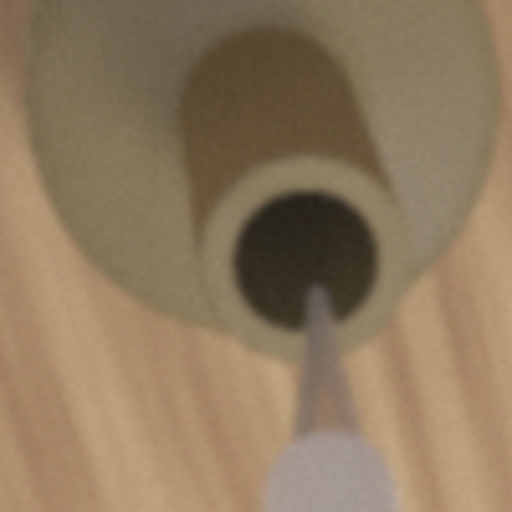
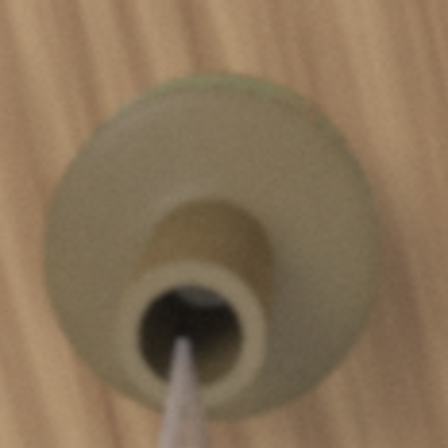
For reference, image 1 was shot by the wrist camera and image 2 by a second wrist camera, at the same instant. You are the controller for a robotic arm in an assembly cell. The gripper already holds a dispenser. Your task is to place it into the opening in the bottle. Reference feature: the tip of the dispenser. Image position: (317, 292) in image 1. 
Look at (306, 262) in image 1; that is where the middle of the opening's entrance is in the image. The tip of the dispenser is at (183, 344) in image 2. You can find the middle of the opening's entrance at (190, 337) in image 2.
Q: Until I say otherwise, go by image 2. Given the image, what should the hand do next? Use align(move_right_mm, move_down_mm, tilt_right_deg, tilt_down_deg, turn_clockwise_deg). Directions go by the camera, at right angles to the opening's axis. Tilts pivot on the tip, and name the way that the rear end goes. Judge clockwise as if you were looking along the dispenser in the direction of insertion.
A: align(0.5, 0.6, -4, -3, 0)
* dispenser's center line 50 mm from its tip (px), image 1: (330, 490)
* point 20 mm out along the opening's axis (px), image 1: (325, 336)
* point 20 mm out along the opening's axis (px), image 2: (180, 377)
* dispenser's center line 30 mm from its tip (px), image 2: (184, 425)
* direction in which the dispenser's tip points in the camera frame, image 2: [0.01, -0.18, 0.98]
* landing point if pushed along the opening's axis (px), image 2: (186, 332)
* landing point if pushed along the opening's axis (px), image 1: (311, 268)
